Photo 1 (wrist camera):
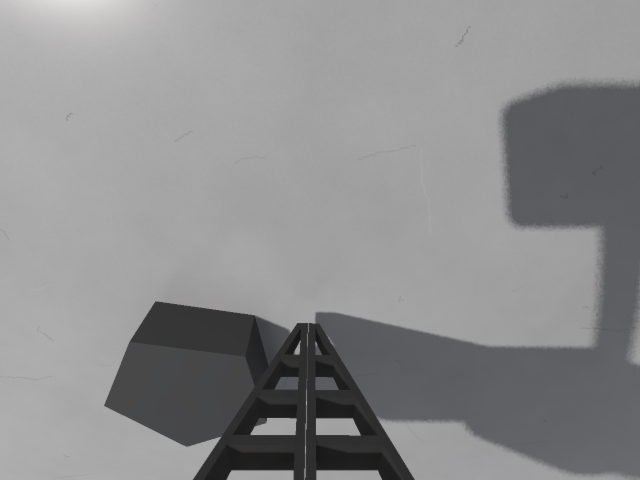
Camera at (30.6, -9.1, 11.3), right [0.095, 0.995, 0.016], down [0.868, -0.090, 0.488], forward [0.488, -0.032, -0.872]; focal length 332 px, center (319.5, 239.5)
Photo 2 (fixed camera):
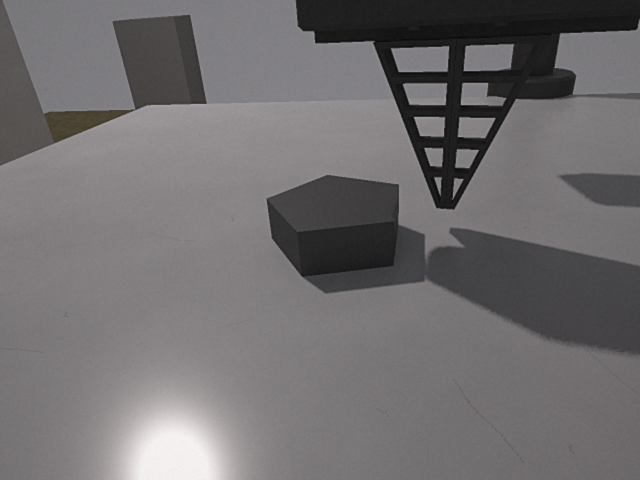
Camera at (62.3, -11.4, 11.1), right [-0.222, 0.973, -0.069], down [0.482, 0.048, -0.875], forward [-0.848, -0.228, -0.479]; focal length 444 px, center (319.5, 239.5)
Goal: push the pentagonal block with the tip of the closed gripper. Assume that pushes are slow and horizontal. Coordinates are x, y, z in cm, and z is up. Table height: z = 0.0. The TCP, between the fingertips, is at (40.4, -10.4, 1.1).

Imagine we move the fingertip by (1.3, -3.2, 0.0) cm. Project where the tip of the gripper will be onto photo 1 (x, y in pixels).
(237, 356)

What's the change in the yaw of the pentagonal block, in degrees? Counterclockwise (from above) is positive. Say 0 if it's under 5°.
0

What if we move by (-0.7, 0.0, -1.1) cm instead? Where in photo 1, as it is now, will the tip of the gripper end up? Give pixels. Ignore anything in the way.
(306, 298)

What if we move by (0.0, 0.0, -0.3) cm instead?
(308, 323)

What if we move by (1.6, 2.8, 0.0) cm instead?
(375, 350)
